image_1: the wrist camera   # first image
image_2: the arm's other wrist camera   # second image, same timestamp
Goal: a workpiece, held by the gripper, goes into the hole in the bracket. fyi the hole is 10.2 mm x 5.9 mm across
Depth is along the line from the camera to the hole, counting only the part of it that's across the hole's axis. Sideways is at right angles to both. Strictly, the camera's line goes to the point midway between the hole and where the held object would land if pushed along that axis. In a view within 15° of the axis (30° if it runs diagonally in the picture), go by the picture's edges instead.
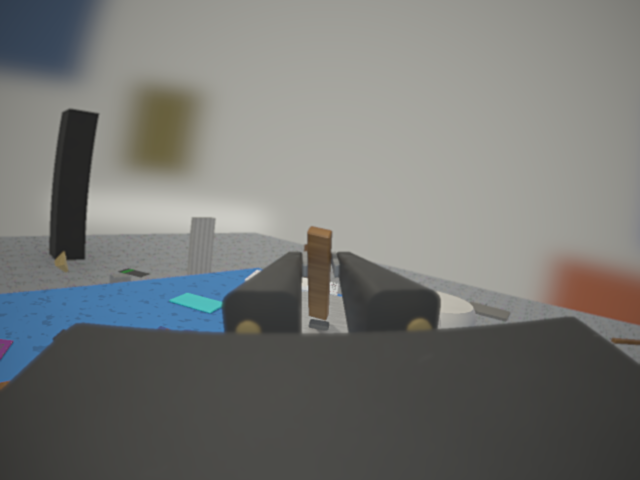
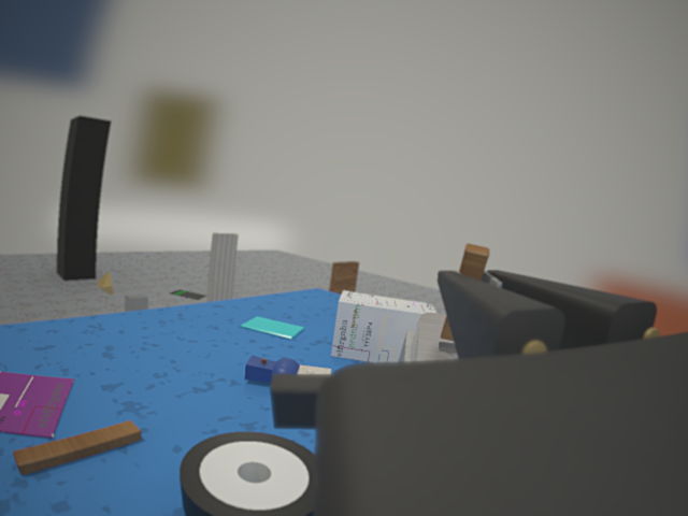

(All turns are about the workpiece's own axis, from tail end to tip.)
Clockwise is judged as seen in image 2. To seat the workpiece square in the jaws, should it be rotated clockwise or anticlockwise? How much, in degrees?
20° anticlockwise
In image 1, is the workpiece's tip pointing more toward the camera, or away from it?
away
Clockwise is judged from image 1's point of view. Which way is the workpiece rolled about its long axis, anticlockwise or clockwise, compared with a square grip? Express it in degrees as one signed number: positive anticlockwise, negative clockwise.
-20
